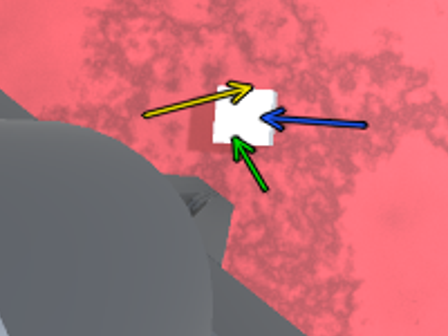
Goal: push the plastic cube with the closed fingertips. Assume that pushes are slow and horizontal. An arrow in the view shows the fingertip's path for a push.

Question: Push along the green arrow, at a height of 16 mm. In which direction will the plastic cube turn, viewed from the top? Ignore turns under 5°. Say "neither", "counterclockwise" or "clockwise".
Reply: clockwise
